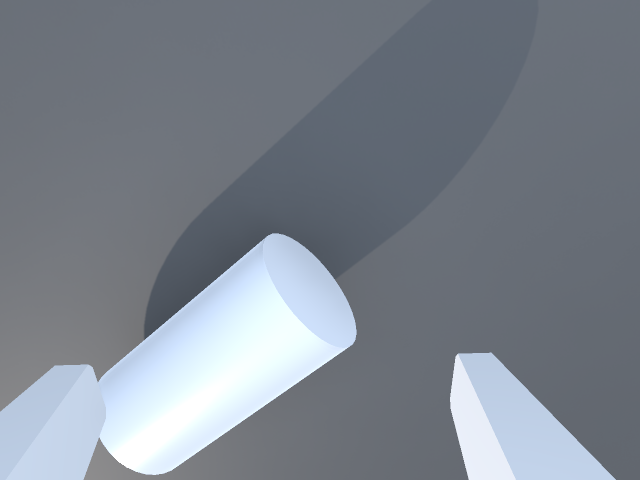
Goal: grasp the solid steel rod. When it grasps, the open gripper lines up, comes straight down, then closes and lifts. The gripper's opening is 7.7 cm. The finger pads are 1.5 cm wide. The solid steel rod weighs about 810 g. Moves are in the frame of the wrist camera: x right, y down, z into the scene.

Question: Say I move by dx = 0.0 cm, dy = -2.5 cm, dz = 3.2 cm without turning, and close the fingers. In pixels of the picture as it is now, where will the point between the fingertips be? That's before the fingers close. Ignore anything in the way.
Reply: [284, 261]

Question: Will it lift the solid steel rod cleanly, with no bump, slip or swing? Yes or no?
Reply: No
